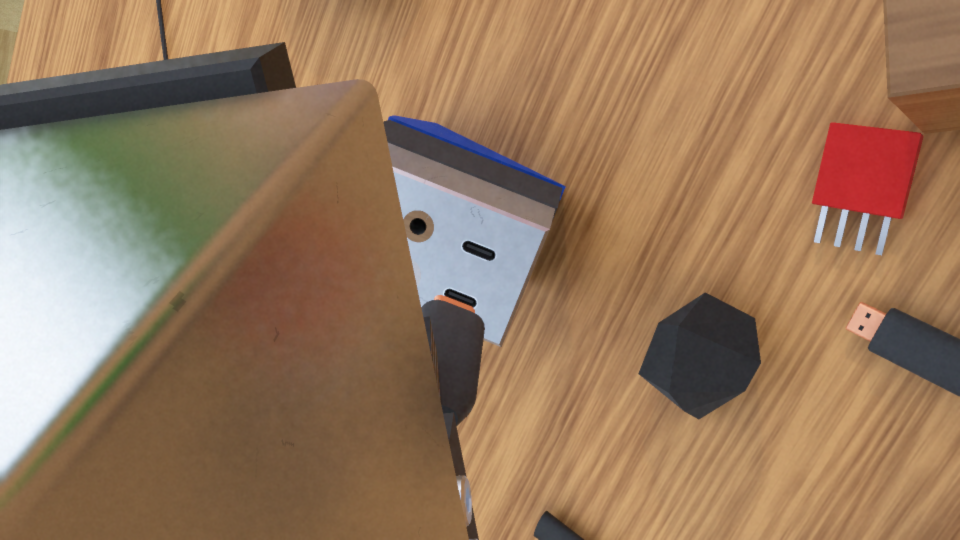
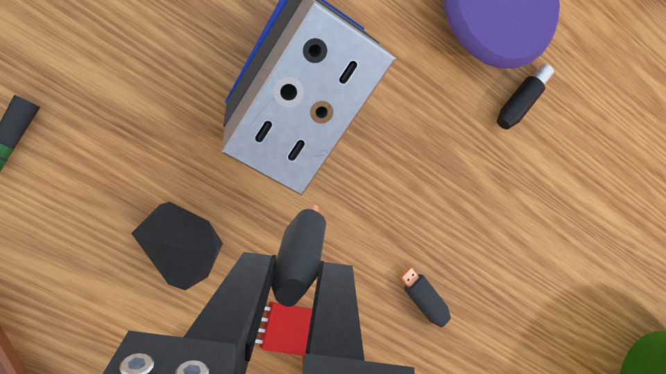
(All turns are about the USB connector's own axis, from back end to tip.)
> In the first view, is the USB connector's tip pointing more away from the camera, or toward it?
away

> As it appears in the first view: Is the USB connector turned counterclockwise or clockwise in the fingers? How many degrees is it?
31° clockwise

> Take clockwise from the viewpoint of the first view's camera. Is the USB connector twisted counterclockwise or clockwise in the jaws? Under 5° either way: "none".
clockwise
